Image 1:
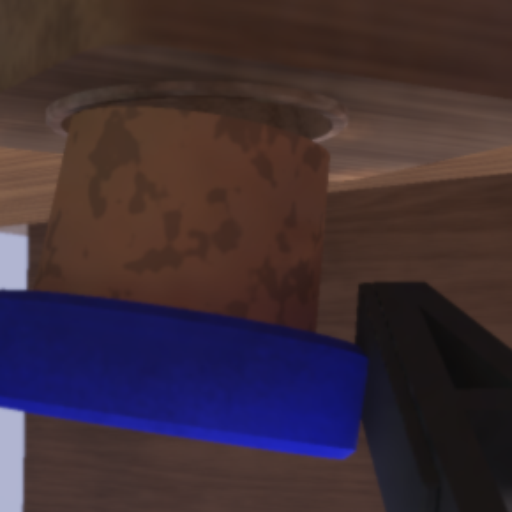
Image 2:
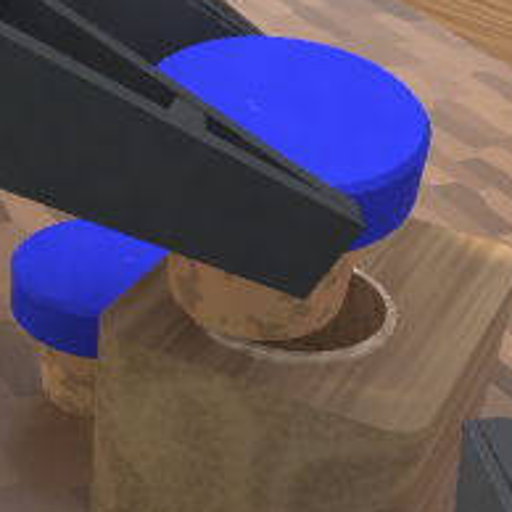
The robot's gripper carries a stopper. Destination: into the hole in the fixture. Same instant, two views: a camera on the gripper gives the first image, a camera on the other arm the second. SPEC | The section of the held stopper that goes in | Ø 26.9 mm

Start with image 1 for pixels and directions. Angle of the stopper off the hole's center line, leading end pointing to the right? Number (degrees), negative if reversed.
8
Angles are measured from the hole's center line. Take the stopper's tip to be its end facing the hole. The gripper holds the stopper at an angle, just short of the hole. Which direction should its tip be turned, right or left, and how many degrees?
Left, 8 degrees
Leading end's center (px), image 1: (199,140)
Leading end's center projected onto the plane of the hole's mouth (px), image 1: (200,116)
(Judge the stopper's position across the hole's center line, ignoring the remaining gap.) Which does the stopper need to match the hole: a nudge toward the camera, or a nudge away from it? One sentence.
It needs a nudge away from the camera.
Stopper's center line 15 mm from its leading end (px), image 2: (270,193)
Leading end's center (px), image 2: (256,282)
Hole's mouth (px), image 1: (196,127)
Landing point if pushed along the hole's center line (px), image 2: (254,296)
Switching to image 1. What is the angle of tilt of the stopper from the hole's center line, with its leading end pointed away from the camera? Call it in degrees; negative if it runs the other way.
1
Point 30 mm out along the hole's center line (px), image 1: (192,427)
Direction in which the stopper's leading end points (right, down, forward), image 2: [-0.07, 0.69, 0.72]
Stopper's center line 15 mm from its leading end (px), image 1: (176,294)
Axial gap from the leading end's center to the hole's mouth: 2 mm
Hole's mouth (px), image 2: (291,299)
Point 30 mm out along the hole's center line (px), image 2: (323,97)
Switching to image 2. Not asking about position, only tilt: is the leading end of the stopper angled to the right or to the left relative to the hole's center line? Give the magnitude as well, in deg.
1 deg left
